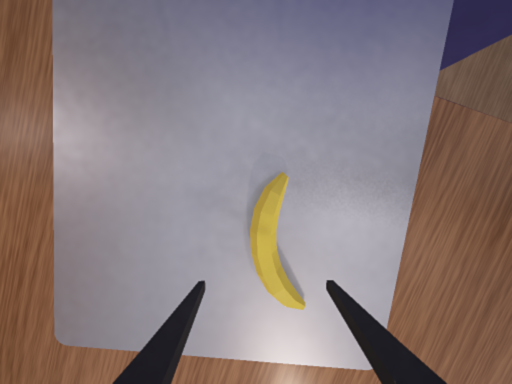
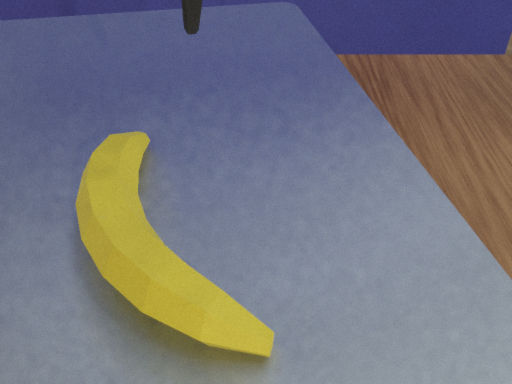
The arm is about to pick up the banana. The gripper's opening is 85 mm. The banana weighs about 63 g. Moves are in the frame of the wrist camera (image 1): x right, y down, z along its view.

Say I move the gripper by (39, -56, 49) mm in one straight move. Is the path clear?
Yes

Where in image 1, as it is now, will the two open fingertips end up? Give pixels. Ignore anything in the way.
(260, 201) and (350, 201)

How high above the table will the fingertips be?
37 mm

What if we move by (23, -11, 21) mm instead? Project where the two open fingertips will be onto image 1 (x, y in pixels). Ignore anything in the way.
(240, 260) and (345, 259)

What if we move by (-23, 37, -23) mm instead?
(156, 365) and (299, 363)

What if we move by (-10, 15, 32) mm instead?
(202, 285) and (301, 285)

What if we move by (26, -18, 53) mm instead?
(245, 241) and (334, 241)
